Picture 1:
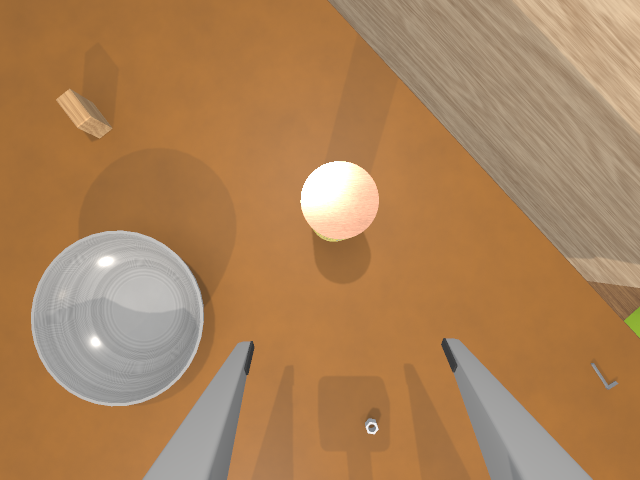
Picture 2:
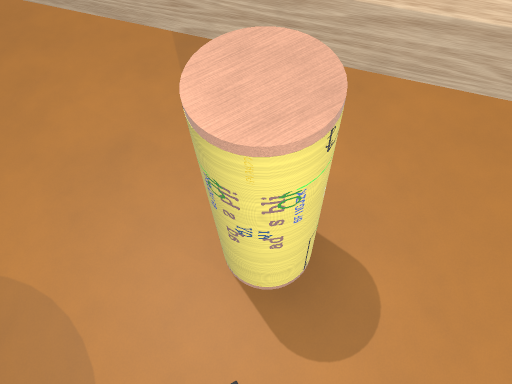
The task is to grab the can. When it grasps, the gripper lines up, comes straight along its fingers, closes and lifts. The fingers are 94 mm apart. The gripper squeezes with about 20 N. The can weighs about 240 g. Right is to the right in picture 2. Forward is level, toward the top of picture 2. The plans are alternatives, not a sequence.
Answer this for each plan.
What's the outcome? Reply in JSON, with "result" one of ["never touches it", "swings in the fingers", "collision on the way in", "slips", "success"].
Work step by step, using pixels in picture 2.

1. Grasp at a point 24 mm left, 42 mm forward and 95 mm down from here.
Open fingertips: (197, 285) and (401, 171)
Their height above the table: 86 mm
Way in: clear.
Between the pads: nothing. They close 4 mm to the side of it.
Answer: {"result": "never touches it"}

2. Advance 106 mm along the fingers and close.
Open fingertips: (176, 248) and (385, 138)
Their height above the table: 94 mm
Way in: clear.
The fingers overlap it by 18 mm from their tips.
They meet a corner or a slope.
That's too steep for friction to hold.
Answer: {"result": "slips"}

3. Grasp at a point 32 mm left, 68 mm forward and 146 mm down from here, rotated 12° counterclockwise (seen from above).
Open fingertips: (211, 281) and (339, 172)
Their height above the table: 34 mm
Way in: clear.
The fingers overlap it by 40 mm from their tips.
Width at the pads: 52 mm
Once gripped, the pads press on it about 10° from head-on.
Weight: about 240 g
Center of mass: (265, 189)
The pads can hold that.
Answer: {"result": "success"}
